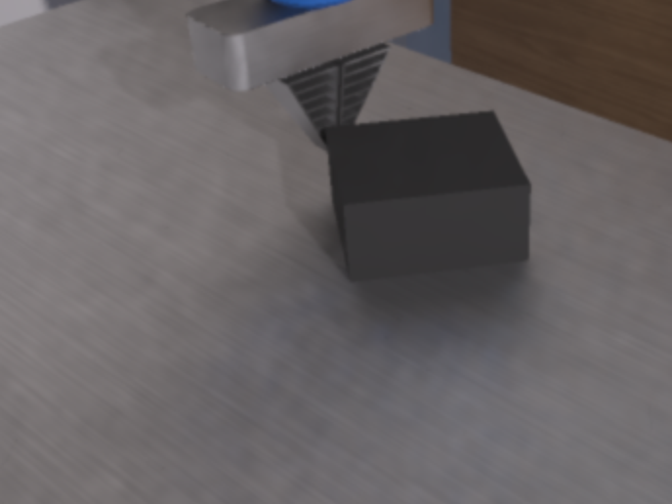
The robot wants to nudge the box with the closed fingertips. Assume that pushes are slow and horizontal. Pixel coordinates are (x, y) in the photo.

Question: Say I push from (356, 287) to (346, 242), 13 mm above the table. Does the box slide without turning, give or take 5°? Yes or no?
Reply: No
